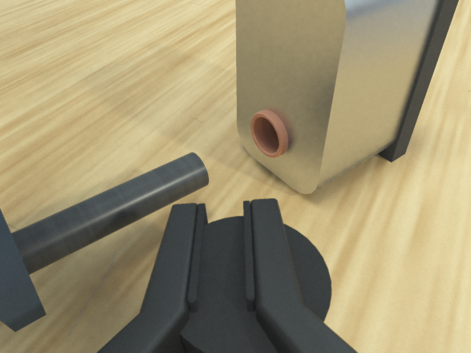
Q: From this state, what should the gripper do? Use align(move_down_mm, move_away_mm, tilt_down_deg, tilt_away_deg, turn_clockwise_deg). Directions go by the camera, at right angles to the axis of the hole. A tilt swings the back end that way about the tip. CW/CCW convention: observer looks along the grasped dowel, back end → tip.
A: align(-0.5, -0.4, 0, 0, 0)
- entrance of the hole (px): [265, 136]
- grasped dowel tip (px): [198, 169]
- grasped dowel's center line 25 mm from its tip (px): [124, 204]
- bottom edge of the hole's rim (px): [273, 153]
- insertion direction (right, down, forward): [0.80, -0.41, 0.44]
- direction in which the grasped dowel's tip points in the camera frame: [0.80, -0.41, 0.44]
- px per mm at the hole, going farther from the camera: 1.6
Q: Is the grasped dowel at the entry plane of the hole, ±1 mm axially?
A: no
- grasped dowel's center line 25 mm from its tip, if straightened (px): [124, 204]
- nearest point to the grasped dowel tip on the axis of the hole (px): [198, 167]
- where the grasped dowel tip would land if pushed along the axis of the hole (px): [264, 137]
